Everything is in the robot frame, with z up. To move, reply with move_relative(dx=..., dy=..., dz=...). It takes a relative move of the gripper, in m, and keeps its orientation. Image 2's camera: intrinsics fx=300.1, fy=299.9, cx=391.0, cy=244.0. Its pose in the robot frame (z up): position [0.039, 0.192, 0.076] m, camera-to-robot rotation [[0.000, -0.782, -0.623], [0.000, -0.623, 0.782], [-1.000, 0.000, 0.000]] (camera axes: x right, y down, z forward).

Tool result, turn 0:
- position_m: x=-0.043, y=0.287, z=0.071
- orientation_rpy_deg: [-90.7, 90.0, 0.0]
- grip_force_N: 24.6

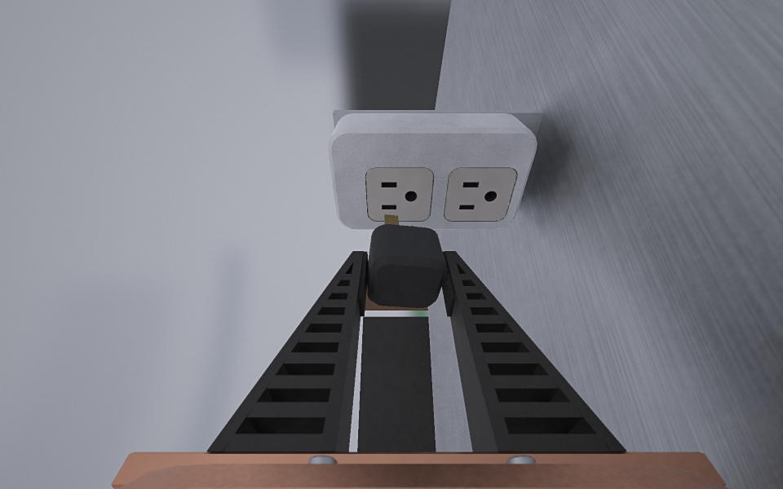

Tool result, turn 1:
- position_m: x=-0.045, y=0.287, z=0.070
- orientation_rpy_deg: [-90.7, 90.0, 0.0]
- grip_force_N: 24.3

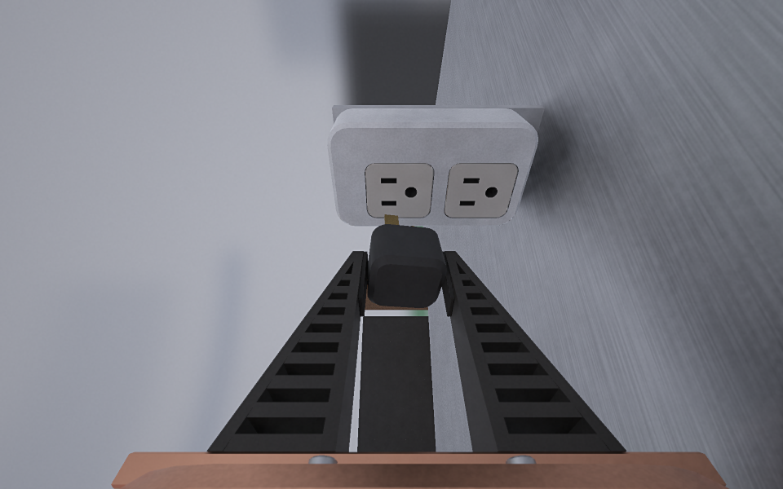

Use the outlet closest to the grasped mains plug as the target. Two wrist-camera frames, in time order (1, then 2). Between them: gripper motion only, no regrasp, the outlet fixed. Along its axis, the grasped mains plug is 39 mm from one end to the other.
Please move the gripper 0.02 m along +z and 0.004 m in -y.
move_relative(dx=0.000, dy=-0.004, dz=0.020)
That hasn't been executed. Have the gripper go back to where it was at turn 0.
move_relative(dx=0.002, dy=0.000, dz=0.001)
